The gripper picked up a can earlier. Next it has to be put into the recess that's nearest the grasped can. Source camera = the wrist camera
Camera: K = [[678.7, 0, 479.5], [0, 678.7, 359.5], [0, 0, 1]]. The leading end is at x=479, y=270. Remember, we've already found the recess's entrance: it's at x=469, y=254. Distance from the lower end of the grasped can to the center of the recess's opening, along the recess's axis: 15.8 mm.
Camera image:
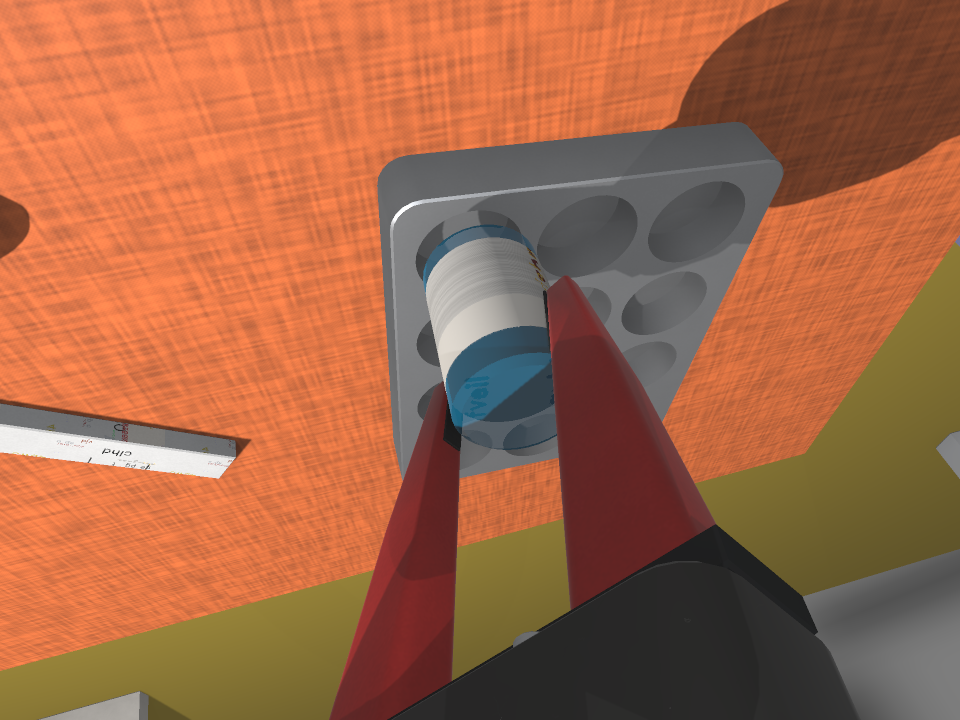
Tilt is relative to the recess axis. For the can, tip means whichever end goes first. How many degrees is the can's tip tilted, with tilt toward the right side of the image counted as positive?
2°
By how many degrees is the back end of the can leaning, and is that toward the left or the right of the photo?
2°, toward the left.
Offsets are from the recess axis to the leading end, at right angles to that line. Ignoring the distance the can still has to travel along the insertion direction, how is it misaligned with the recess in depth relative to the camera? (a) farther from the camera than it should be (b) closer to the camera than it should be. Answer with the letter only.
b
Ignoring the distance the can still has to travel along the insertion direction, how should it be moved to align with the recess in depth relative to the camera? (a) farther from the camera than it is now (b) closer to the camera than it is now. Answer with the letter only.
a
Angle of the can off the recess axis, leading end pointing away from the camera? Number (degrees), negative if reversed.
8
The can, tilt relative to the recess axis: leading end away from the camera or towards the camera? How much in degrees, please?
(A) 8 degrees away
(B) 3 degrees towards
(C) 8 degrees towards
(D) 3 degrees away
A
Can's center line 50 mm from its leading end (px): x=518, y=393
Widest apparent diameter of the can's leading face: 102 px
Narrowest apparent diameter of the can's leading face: 80 px
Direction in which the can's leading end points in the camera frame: [-0.19, -0.70, 0.69]
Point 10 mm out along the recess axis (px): x=478, y=276
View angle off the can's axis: 39 degrees
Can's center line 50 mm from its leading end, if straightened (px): x=531, y=405
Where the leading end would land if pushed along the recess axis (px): x=466, y=235
